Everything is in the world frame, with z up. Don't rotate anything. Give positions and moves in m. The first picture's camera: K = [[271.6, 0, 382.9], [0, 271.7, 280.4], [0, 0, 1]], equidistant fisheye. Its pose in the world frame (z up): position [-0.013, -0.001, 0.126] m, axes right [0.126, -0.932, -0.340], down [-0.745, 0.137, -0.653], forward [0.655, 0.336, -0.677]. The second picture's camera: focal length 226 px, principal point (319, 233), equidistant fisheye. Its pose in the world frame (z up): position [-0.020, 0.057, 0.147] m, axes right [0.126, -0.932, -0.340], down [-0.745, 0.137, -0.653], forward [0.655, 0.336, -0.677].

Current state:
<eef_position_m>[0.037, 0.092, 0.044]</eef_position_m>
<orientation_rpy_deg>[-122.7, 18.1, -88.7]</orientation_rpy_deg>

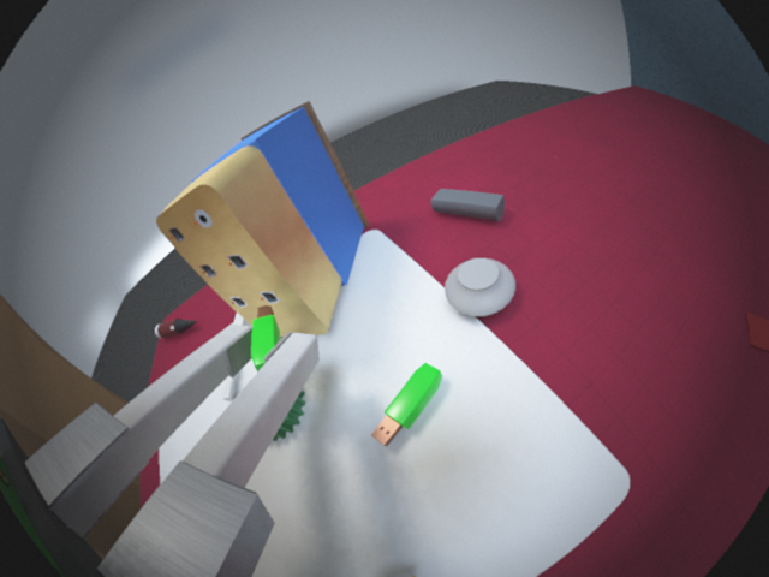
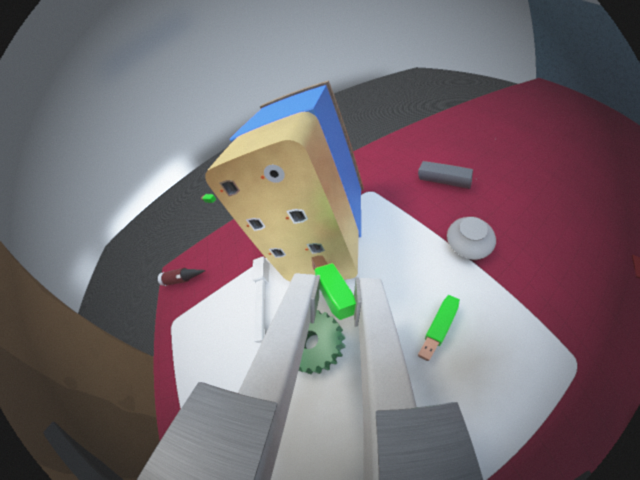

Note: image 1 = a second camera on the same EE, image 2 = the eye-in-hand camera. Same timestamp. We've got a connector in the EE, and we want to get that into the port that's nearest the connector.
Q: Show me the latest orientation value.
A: [-122.7, 18.1, -88.7]
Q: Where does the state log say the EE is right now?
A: [0.037, 0.092, 0.044]
